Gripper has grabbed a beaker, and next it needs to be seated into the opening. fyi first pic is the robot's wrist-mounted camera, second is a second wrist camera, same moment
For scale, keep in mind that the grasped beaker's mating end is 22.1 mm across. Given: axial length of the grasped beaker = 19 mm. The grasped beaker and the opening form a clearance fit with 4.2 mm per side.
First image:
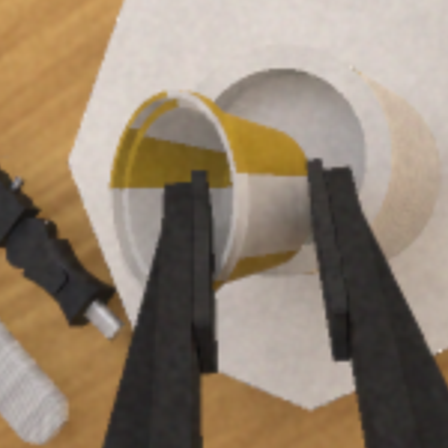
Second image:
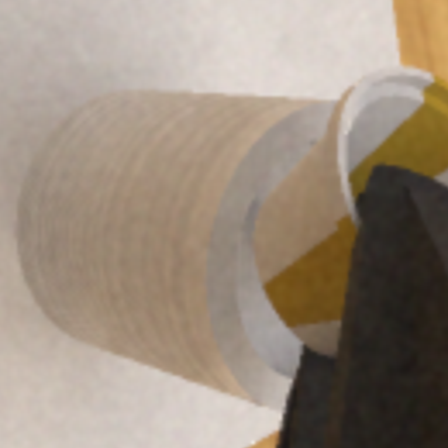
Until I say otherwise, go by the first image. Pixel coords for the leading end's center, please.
x=266, y=198

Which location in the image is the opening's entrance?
x=276, y=159

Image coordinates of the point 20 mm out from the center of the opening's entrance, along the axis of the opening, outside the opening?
x=231, y=148

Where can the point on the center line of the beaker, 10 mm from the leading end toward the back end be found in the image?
x=217, y=198

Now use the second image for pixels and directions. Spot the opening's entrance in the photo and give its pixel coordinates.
x=332, y=260

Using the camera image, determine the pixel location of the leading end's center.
x=329, y=269

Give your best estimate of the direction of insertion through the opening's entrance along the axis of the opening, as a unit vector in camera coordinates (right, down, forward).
[-0.72, -0.17, 0.68]

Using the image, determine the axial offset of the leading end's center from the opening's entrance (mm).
6.6

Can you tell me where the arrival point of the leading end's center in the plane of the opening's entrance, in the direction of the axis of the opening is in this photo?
x=290, y=261

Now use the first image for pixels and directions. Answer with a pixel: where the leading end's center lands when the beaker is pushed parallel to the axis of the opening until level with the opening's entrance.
x=280, y=199

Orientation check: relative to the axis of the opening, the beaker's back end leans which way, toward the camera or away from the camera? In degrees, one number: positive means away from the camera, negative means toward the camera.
28

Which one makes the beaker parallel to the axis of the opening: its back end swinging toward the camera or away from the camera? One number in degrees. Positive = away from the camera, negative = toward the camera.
-28

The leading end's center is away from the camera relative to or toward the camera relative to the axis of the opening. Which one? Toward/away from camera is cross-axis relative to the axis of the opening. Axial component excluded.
Toward

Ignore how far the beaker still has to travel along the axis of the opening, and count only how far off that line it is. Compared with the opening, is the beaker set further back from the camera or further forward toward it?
Further forward

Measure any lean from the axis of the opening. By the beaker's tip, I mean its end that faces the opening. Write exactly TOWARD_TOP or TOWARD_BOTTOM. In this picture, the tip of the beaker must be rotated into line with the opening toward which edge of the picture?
TOWARD_BOTTOM

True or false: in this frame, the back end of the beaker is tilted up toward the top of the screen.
False

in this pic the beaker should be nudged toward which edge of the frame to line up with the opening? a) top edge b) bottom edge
a

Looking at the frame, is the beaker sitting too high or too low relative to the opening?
Too low

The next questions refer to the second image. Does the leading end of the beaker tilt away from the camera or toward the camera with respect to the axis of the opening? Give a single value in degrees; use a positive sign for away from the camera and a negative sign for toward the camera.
4
